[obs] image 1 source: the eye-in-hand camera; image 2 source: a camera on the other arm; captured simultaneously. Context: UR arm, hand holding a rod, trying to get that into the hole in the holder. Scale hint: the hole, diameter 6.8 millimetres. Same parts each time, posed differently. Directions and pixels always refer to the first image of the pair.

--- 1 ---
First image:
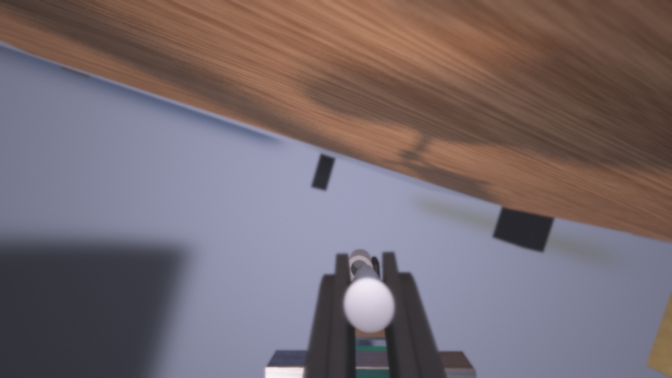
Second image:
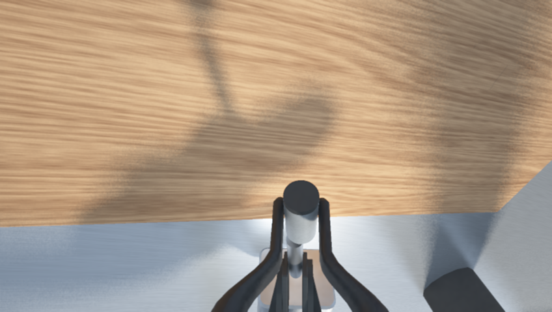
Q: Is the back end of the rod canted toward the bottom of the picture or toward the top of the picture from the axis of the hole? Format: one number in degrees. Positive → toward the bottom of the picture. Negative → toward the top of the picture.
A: -6
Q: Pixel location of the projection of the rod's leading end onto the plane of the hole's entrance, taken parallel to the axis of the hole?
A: (365, 270)
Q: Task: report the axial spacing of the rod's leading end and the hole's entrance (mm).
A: 6.9

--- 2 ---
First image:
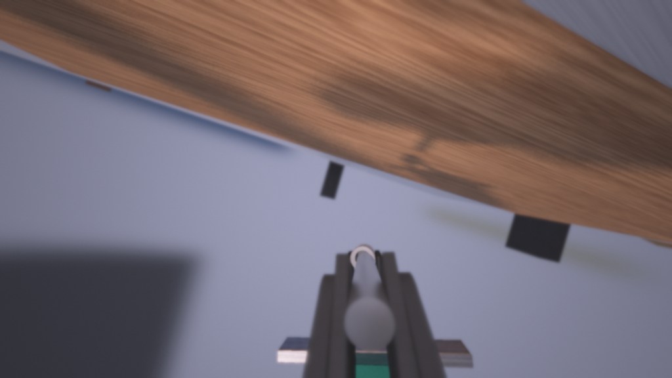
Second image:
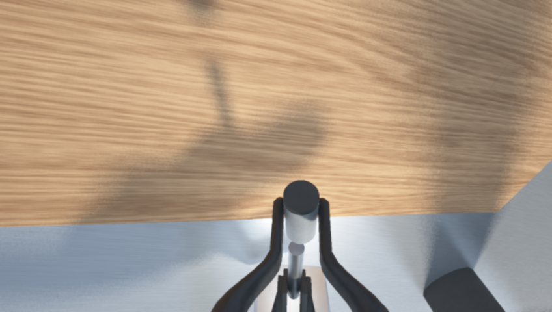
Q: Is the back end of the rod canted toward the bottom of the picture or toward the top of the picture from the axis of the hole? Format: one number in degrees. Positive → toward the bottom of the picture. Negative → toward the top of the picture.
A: +2
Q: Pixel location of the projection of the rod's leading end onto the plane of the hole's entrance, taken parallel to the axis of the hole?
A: (366, 258)
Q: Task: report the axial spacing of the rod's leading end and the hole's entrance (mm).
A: 16.9

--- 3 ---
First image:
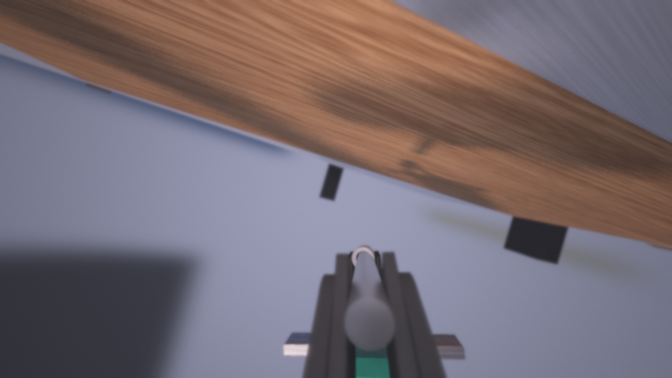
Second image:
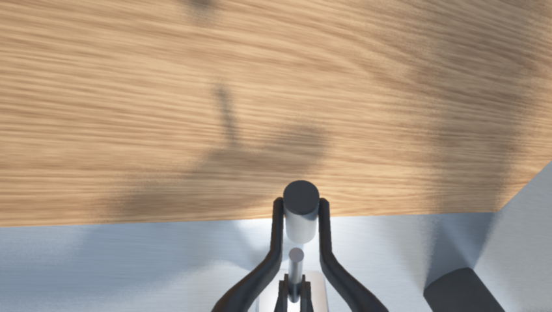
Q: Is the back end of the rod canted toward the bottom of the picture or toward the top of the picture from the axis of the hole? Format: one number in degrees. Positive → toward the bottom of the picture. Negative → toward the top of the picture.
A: +2
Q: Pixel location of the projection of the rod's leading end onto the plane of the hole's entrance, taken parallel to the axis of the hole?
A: (366, 256)
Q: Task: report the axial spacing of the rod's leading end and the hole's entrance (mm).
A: 26.1

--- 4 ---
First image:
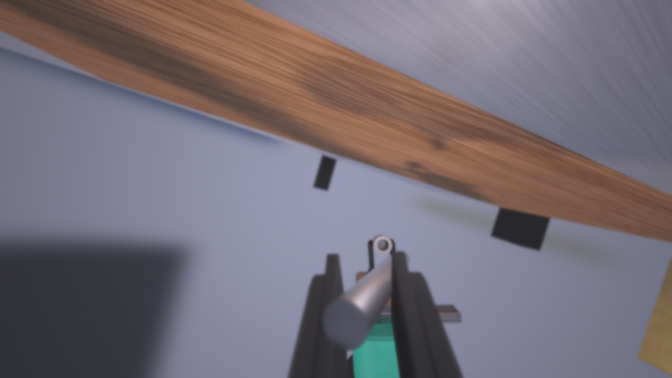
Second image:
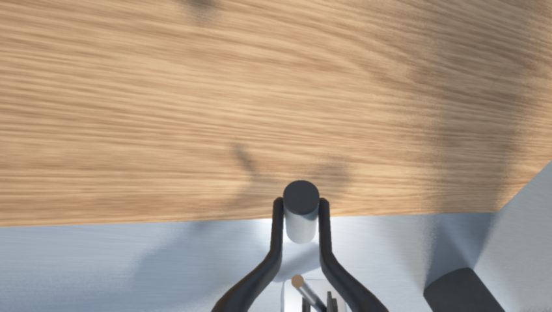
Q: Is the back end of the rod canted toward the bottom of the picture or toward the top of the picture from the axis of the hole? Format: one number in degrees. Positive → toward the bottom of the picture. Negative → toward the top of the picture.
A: +2
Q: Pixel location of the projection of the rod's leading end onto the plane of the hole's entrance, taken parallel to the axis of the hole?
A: (385, 247)
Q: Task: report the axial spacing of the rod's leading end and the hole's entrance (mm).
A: 56.9

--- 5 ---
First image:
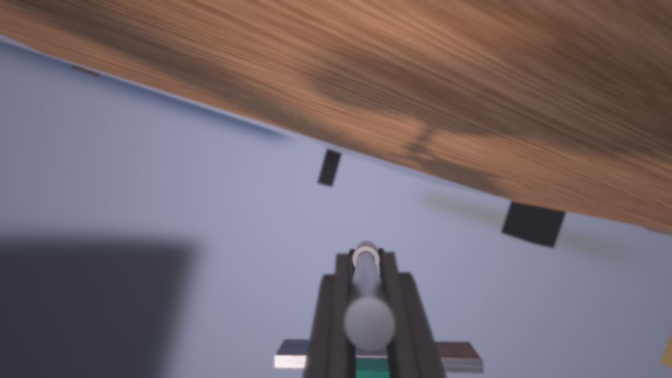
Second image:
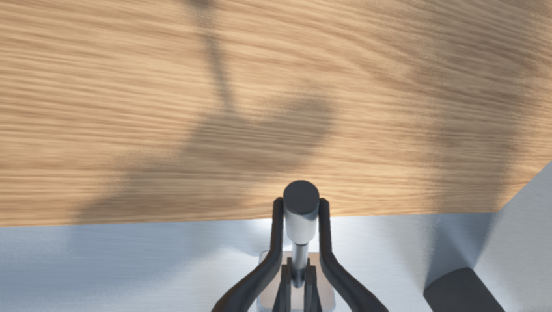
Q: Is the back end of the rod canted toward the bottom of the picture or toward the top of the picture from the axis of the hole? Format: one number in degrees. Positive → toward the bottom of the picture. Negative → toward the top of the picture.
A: -1
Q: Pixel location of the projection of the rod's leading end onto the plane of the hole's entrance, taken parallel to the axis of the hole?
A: (365, 259)
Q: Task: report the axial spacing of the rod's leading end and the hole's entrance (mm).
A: 7.5

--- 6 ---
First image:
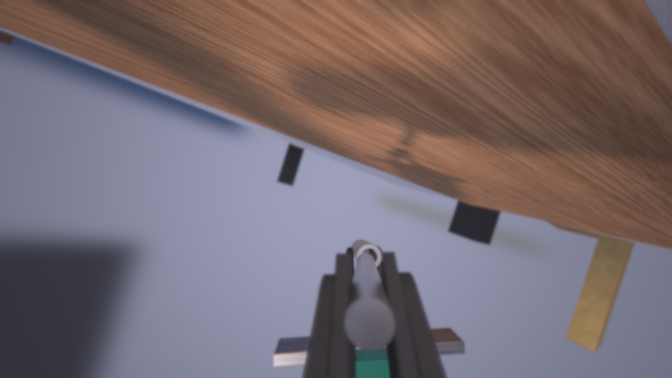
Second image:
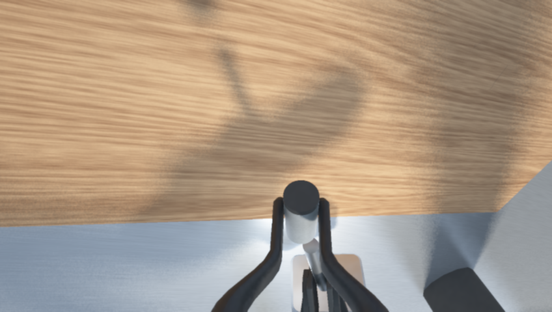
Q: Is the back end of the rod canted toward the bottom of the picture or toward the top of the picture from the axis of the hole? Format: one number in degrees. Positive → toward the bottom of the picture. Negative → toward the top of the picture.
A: -1
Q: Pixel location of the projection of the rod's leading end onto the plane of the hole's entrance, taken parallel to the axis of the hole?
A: (360, 256)
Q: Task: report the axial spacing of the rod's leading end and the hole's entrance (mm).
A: 14.0
